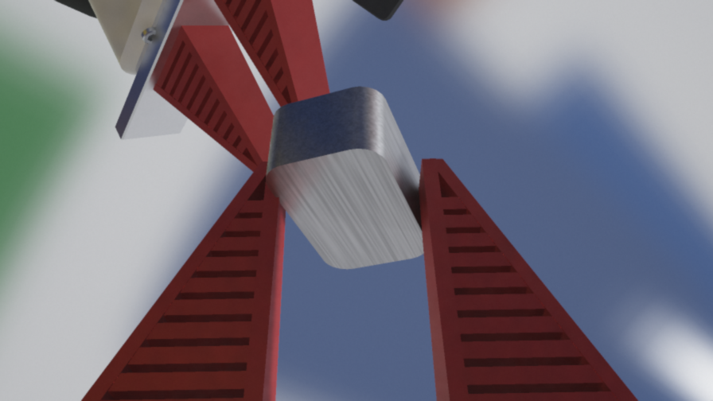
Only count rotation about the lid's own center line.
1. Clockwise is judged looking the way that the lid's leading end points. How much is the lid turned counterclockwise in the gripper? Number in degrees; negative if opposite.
20

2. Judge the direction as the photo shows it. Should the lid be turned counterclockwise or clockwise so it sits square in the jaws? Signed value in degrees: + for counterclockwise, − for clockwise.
-20

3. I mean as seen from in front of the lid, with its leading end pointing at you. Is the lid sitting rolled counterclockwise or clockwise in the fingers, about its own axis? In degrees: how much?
clockwise, 20 degrees

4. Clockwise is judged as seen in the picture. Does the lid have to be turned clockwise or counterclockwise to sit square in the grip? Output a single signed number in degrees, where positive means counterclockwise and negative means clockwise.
-20
